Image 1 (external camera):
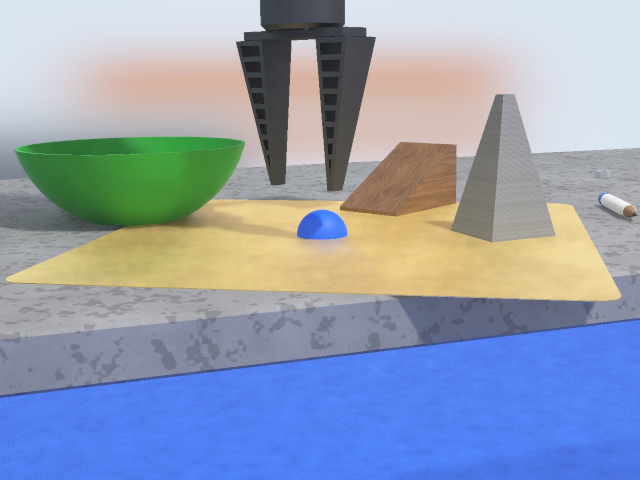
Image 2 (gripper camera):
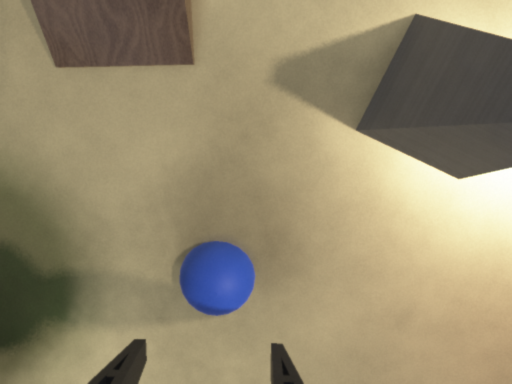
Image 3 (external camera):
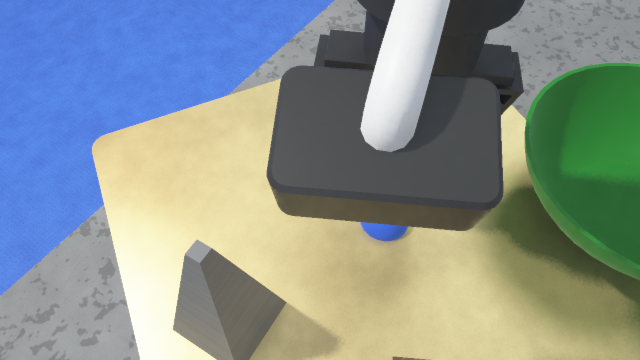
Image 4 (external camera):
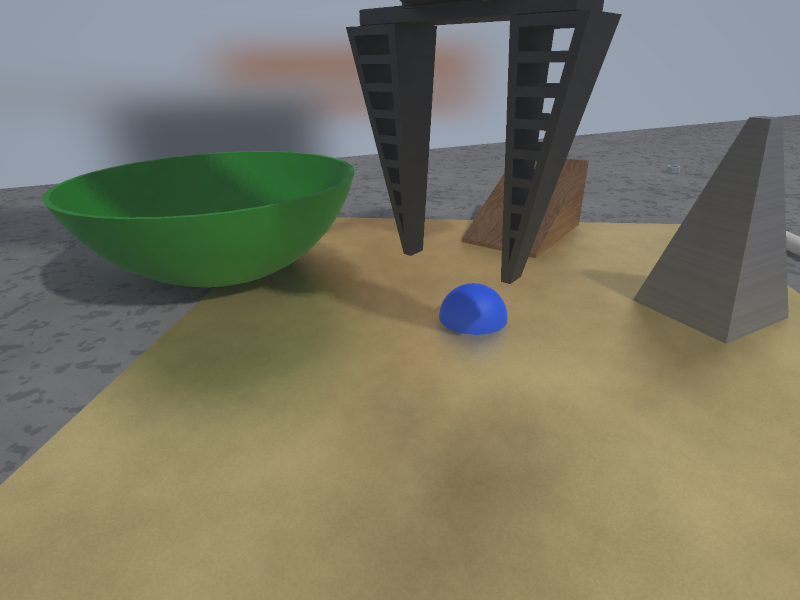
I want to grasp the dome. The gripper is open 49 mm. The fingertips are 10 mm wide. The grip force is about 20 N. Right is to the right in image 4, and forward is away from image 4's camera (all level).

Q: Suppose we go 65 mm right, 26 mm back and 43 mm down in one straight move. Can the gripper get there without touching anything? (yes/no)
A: no
